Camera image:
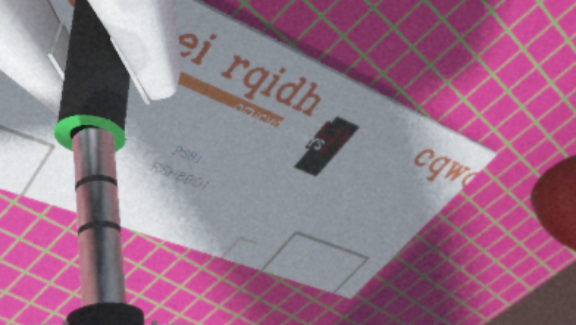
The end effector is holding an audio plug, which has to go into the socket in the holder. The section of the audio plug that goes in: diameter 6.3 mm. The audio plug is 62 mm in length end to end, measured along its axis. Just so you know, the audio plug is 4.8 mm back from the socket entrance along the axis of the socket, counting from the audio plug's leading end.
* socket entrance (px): [89, 136]
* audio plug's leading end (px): [92, 134]
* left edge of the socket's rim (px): [69, 133]
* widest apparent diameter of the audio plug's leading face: 29 px
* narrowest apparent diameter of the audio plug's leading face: 16 px
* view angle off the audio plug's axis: 56.9°
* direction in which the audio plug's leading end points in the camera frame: [-0.06, -0.92, 0.40]
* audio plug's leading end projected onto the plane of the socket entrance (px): [96, 108]
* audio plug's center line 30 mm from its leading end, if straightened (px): [70, 316]
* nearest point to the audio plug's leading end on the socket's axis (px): [86, 161]

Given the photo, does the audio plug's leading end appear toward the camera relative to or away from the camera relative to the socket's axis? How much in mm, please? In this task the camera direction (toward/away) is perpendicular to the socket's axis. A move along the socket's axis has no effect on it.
toward, 8.0 mm

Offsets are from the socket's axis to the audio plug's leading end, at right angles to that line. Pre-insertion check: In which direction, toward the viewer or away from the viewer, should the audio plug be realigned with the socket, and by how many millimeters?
Away from the viewer, 8.0 mm

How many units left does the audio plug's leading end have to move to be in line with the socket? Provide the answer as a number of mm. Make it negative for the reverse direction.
+0.5

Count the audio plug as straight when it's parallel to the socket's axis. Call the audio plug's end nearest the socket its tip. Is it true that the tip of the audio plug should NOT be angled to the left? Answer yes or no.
yes

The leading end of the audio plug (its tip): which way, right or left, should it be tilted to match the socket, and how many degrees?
Right, 9.3°

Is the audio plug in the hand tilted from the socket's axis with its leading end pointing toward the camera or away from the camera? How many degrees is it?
away, 1.0°
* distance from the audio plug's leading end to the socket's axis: 8.0 mm
